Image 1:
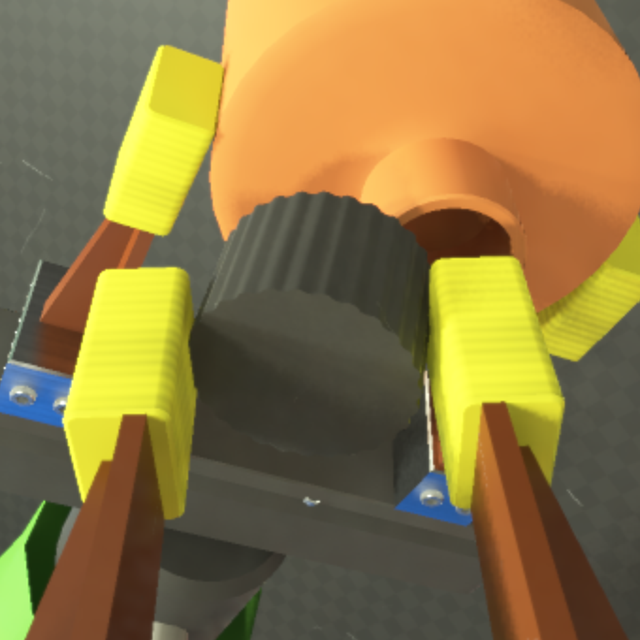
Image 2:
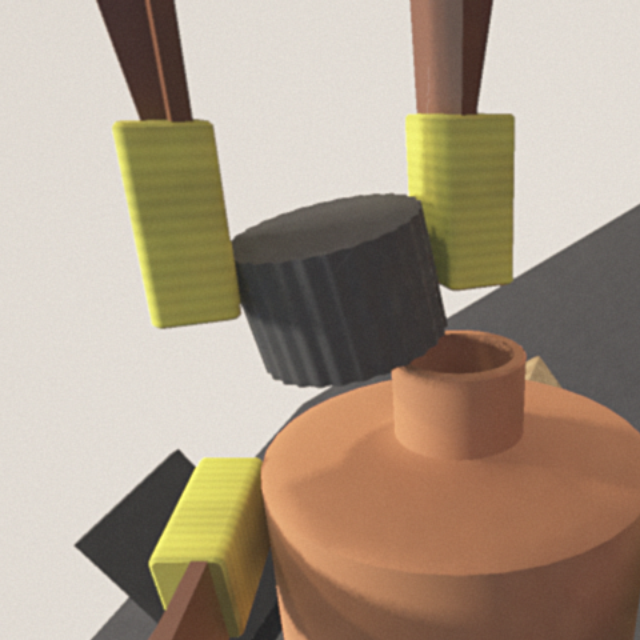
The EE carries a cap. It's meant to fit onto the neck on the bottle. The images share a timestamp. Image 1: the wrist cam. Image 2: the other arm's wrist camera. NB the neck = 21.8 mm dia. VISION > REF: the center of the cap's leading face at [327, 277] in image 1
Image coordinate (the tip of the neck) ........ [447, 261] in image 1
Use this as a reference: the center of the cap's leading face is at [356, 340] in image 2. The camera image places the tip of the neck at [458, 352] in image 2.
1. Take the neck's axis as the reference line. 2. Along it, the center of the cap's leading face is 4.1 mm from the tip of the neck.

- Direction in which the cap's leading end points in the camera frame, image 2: [0.18, 0.84, 0.51]

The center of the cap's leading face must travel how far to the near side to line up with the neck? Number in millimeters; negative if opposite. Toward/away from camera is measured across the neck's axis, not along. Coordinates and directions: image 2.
-4.3

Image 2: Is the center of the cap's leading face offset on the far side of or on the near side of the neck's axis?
Near side
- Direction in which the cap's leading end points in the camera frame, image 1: [0.18, -0.60, 0.78]
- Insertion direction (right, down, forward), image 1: [-0.03, -0.60, 0.80]
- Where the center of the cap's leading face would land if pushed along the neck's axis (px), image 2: [358, 365]

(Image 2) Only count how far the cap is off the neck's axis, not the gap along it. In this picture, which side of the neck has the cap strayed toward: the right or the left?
It has strayed toward the left.

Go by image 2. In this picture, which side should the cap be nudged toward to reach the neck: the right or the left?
It should be nudged toward the right.
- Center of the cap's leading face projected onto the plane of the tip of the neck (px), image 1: [326, 257]
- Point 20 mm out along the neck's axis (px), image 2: [458, 226]

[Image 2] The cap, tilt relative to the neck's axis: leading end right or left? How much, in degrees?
11 degrees right
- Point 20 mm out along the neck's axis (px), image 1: [470, 369]
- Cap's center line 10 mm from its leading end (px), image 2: [338, 278]

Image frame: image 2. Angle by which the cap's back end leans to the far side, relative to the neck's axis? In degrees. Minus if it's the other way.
-5

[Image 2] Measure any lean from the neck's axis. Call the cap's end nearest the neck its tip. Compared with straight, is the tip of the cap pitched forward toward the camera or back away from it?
The tip is pitched back away from the camera.
